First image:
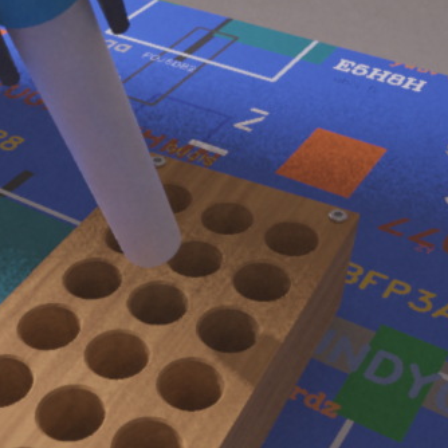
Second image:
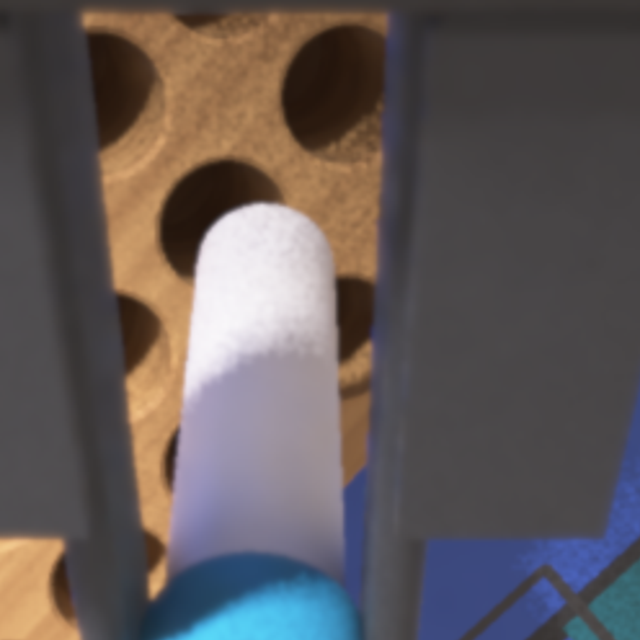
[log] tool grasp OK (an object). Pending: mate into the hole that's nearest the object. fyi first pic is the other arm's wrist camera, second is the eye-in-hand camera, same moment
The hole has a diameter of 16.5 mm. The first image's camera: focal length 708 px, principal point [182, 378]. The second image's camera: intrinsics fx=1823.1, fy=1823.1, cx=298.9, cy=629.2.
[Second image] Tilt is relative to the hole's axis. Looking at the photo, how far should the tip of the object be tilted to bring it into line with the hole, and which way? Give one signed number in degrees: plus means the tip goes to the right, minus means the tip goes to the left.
-16.4°
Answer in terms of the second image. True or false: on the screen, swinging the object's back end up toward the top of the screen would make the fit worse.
False
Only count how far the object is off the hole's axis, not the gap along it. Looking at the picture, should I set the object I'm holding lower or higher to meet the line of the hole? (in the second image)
lower
